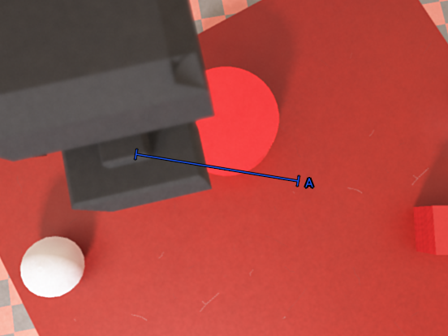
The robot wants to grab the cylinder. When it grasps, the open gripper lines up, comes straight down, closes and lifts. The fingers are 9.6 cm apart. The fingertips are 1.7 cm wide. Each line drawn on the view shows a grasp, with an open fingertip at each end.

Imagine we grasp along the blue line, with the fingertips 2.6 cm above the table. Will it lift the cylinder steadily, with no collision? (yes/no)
no
